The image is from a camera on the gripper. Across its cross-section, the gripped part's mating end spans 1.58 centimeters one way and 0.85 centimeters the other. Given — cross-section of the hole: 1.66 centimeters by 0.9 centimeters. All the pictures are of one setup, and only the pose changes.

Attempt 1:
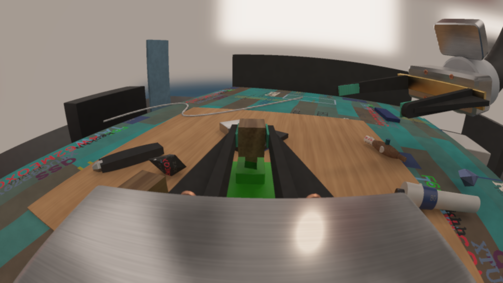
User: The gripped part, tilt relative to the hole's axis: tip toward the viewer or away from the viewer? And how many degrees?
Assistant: 0°
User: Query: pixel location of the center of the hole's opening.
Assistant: [250, 164]

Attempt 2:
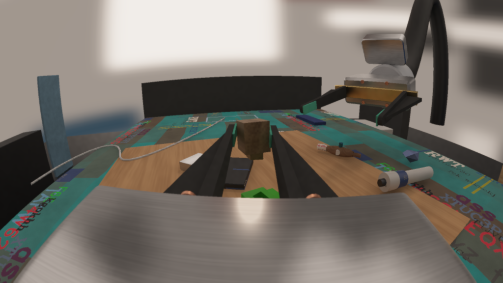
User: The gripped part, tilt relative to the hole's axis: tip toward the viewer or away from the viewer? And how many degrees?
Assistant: Toward, 5°
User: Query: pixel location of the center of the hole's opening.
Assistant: [261, 197]

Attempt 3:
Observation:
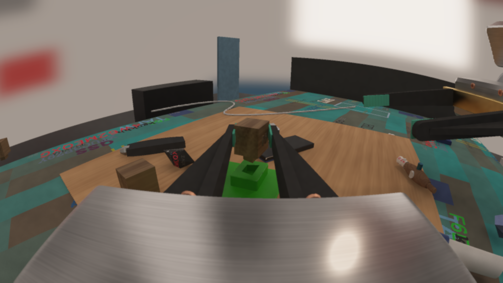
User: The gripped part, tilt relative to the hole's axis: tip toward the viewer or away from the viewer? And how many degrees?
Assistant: 0°
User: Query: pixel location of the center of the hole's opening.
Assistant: [250, 168]

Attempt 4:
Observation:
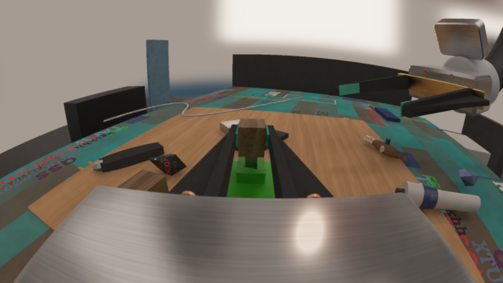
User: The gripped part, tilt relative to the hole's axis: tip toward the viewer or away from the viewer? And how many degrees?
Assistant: 0°
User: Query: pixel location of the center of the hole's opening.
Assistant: [251, 163]

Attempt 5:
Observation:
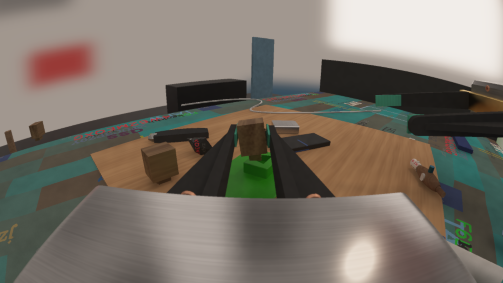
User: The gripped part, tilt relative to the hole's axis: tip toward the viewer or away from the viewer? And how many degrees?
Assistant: Toward, 6°
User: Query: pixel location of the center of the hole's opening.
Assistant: [262, 158]

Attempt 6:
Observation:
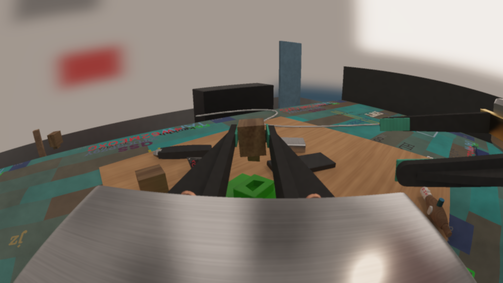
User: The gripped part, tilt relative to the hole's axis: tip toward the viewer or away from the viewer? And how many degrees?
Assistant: Toward, 2°
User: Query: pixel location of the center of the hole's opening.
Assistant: [254, 184]

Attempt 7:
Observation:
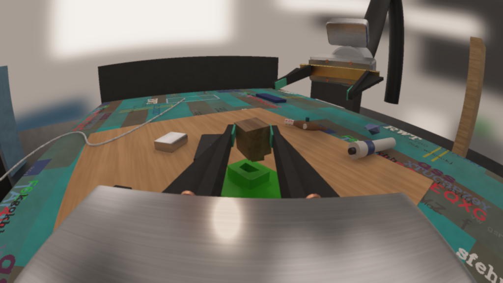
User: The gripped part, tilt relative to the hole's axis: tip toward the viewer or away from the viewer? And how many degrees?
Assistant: Away, 4°
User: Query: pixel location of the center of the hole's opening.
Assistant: [248, 168]

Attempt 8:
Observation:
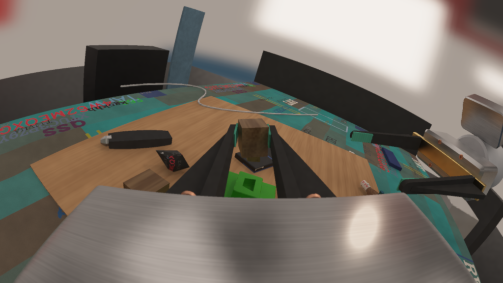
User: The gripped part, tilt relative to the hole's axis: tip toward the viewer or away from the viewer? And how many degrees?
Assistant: Toward, 1°
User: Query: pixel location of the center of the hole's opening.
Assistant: [249, 183]
